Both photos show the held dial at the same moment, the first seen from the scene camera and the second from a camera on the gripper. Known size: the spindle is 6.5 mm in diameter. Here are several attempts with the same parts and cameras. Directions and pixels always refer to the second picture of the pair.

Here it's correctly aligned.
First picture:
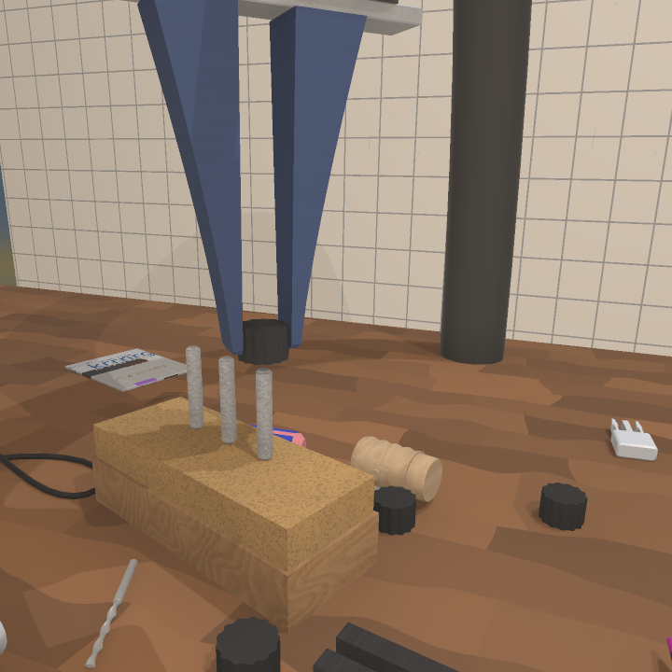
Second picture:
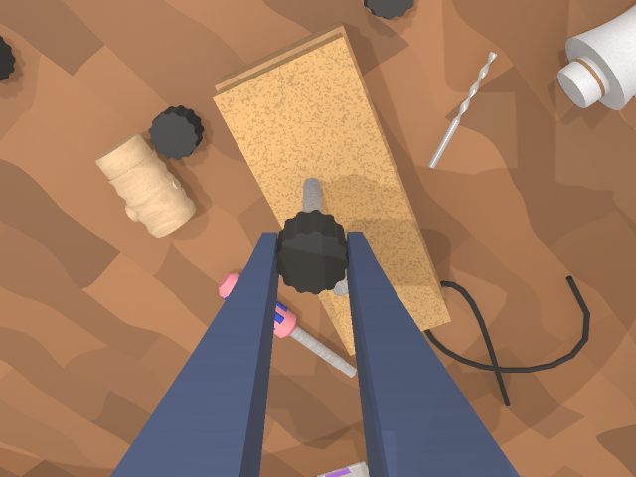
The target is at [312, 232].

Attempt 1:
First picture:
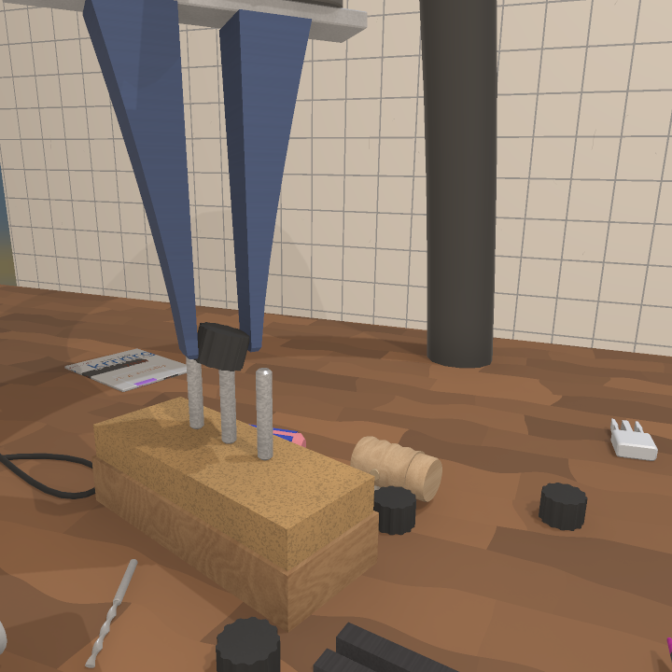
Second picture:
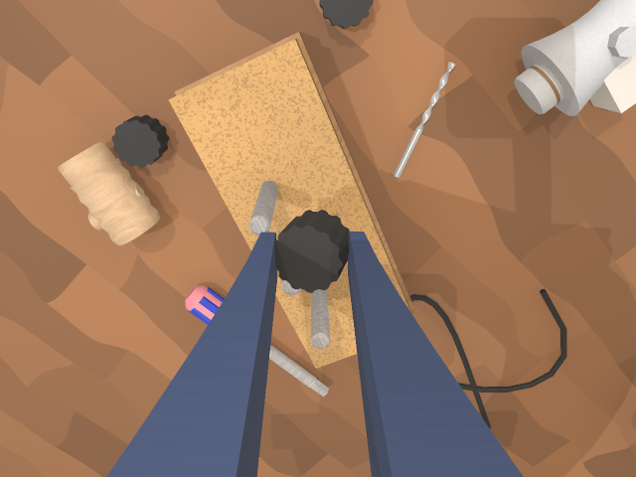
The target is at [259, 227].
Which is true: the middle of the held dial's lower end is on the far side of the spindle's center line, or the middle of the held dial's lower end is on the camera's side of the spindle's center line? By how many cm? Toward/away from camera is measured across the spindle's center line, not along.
Far side, 0.07 cm
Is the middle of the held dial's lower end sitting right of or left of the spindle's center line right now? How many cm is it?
Right, 1.83 cm
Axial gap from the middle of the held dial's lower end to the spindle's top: 0.43 cm

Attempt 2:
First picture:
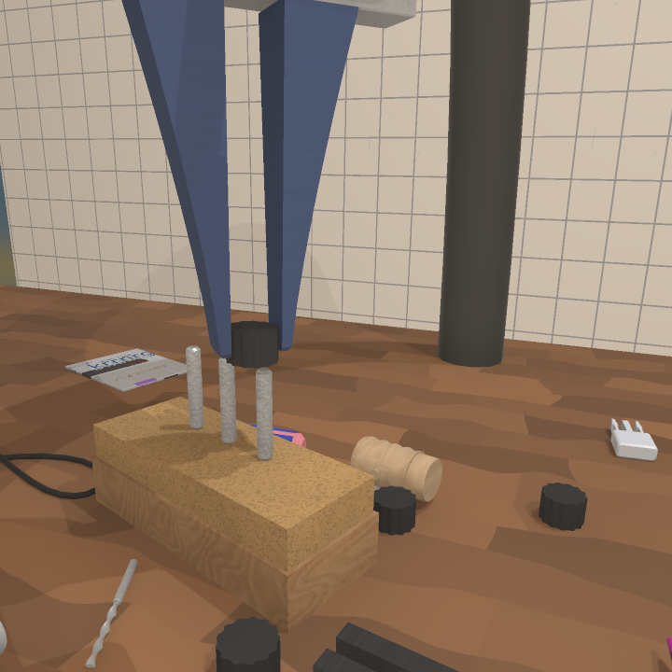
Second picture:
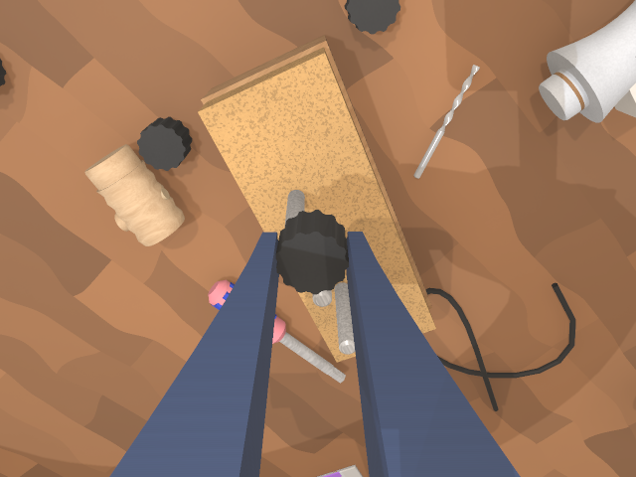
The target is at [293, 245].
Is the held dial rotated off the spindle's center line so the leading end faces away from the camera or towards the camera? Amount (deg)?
Towards, 0.5 degrees
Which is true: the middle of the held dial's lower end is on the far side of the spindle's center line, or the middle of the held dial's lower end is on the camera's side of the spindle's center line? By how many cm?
Camera's side, 0.54 cm
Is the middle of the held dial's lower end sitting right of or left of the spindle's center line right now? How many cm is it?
Right, 0.61 cm
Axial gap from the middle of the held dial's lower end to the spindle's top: 0.61 cm

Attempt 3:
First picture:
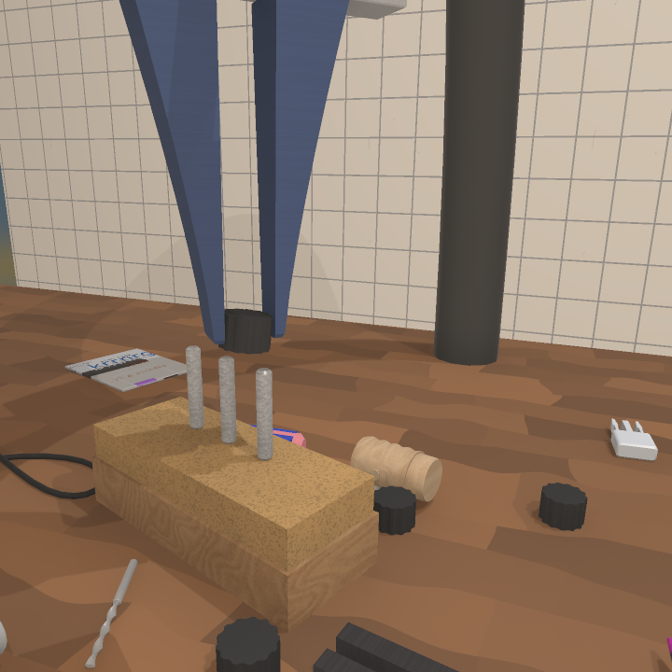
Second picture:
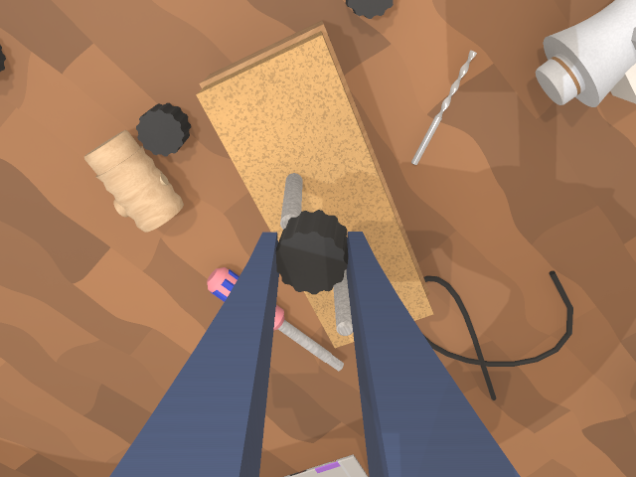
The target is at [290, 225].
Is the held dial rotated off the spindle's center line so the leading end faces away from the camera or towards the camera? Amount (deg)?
Towards, 0.7 degrees
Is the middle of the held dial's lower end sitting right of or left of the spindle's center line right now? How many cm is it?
Right, 0.78 cm
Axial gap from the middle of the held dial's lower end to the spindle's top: 1.01 cm

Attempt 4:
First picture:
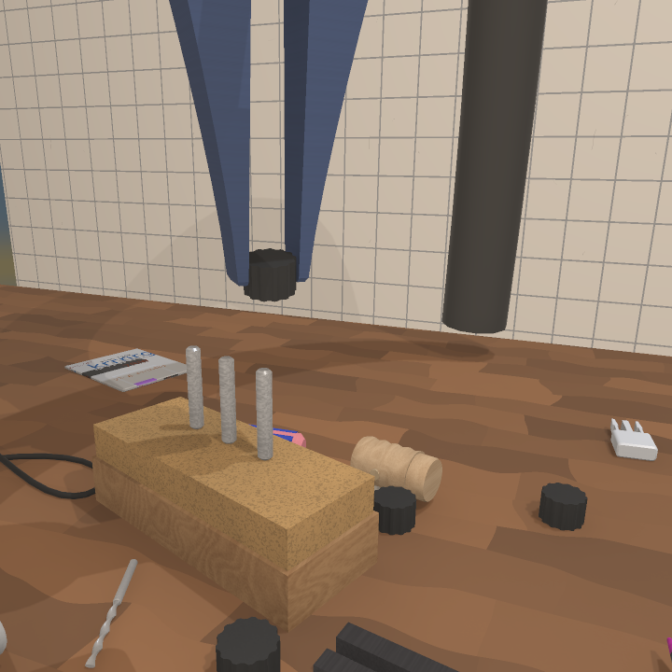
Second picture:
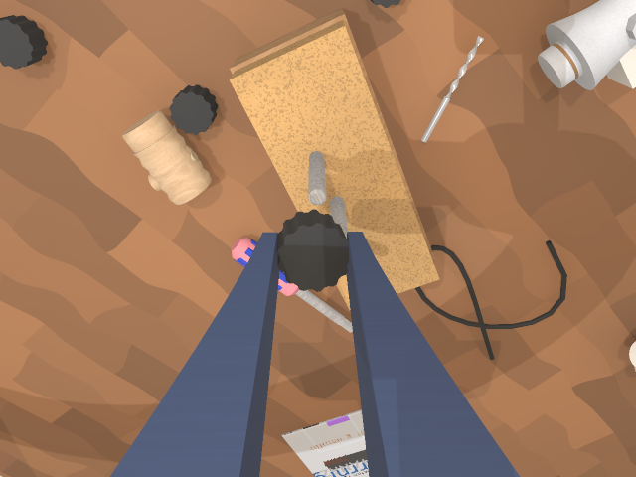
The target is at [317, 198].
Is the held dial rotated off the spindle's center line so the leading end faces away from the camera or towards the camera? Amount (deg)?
Away, 12.3 degrees
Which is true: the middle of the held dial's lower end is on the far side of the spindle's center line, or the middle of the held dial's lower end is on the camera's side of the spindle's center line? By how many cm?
Camera's side, 0.19 cm
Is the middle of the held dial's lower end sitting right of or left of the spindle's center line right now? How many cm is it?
Left, 0.25 cm
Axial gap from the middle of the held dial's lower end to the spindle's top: 3.22 cm
